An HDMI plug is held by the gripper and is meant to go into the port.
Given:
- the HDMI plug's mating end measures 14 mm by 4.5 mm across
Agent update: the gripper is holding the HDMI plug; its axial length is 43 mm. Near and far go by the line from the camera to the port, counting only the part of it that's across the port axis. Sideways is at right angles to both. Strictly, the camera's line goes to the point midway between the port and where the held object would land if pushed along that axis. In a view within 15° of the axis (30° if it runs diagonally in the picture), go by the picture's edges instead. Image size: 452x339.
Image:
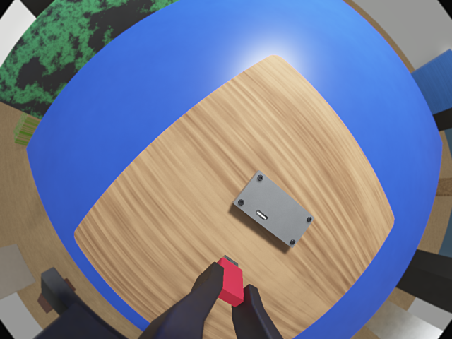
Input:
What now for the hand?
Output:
Swing the HDMI plug's back end 8.6° right and 2.6° towards the camera, pivoting on its tip. Shift the HDMI plug 45 mm right and 10 mm towards the camera. Then push it straight in.
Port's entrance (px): [261, 215]
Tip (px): [229, 260]
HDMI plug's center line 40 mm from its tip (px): [227, 293]
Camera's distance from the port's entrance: 17.1 cm
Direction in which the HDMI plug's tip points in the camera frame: [0.06, -0.03, 1.00]
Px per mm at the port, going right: 1.0
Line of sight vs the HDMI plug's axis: 32.6°

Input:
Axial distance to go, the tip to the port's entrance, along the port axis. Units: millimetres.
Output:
Hard to tell at this size: probably 26 to 44 mm. A closer look would help.
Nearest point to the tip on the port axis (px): [272, 222]
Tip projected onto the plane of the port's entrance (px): [227, 246]
